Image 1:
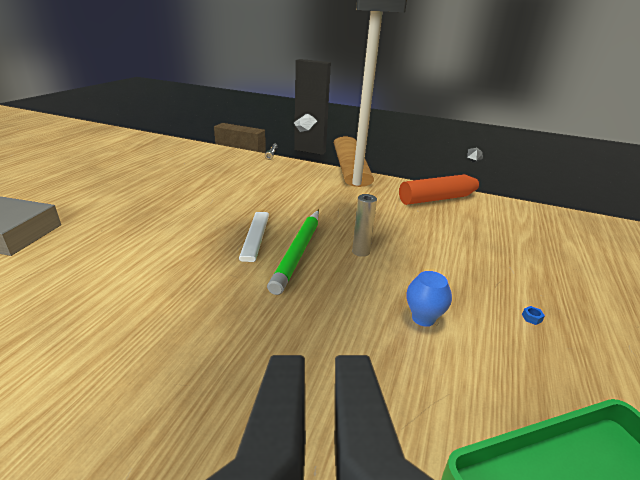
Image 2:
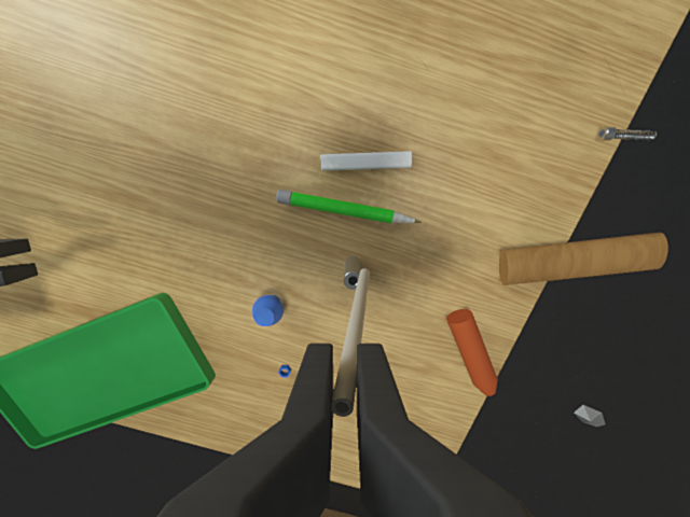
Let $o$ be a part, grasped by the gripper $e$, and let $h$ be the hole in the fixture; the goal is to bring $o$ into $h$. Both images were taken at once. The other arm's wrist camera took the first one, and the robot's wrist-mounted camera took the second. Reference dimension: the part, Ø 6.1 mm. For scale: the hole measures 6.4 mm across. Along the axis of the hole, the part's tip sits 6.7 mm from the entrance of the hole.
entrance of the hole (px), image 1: [367, 197]
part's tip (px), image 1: [356, 183]
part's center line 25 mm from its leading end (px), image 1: [360, 147]
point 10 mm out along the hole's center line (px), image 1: [369, 183]
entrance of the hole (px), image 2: [353, 280]
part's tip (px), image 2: [364, 273]
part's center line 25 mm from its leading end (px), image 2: [362, 287]
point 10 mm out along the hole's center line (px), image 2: [353, 286]
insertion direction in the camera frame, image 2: [0.02, -0.25, 0.97]
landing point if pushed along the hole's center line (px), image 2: [364, 270]
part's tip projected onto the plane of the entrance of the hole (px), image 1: [355, 192]
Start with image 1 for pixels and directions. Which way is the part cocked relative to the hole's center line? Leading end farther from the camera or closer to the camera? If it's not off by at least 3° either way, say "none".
farther
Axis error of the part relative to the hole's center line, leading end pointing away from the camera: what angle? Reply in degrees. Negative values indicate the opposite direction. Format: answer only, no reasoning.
5
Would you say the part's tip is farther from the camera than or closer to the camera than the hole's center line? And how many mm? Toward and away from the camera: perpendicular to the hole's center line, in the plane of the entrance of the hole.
6.7 mm farther
